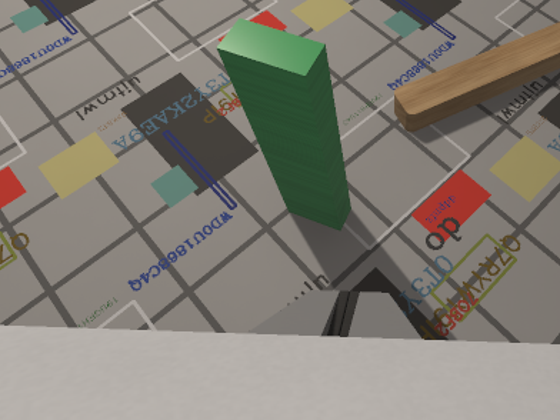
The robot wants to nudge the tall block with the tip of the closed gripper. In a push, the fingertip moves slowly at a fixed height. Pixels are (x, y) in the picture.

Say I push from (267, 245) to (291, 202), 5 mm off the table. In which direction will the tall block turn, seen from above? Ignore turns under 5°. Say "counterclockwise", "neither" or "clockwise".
clockwise
